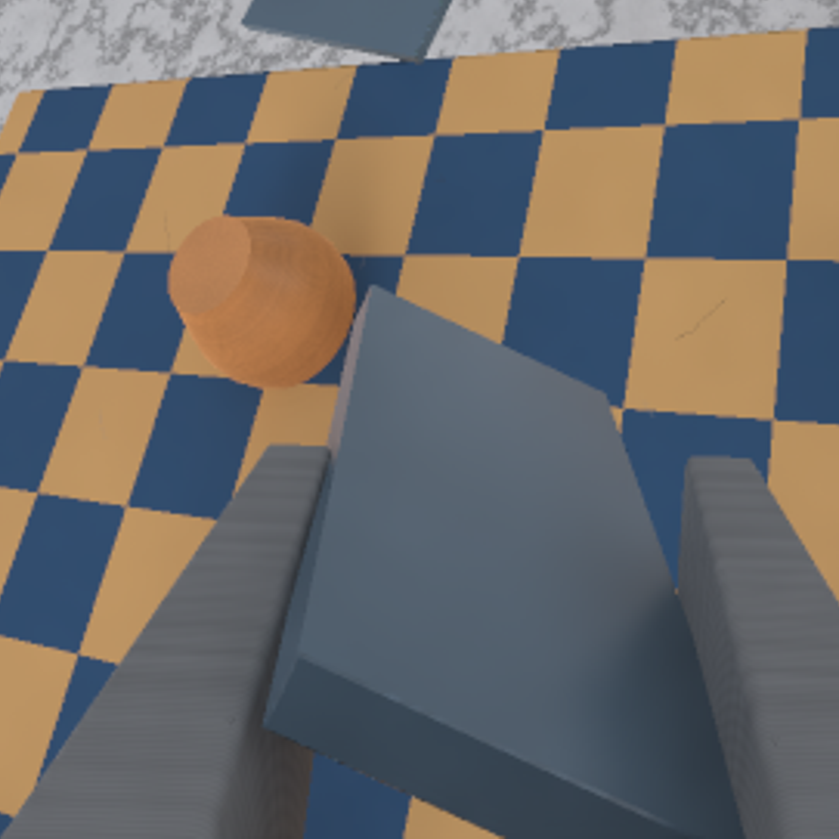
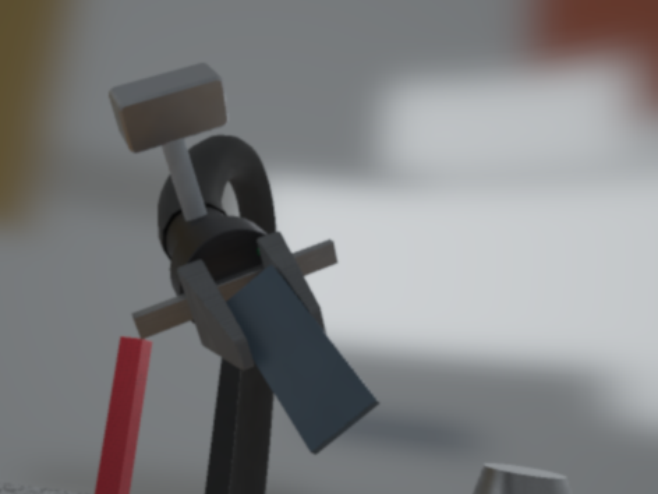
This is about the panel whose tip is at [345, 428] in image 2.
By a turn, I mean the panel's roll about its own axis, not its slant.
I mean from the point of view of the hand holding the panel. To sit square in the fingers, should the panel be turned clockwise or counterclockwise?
counterclockwise
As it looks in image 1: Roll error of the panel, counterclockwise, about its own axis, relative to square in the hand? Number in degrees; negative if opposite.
-24
